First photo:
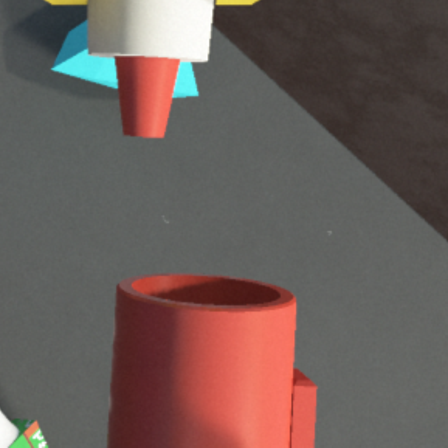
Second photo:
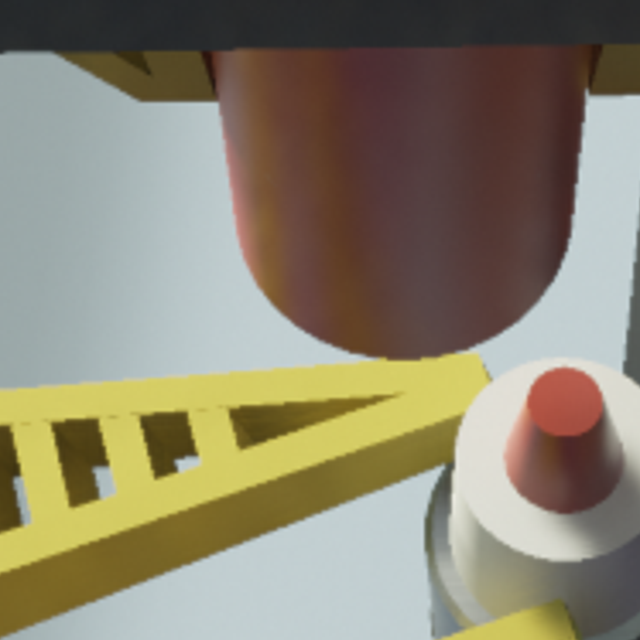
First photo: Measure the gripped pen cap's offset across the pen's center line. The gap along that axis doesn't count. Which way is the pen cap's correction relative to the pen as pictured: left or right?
Left
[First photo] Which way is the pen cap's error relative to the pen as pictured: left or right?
Right
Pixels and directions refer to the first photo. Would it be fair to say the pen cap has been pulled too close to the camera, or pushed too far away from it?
pulled
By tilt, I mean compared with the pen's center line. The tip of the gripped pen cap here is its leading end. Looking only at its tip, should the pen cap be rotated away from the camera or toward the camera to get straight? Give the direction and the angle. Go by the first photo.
Away from the camera, 2°
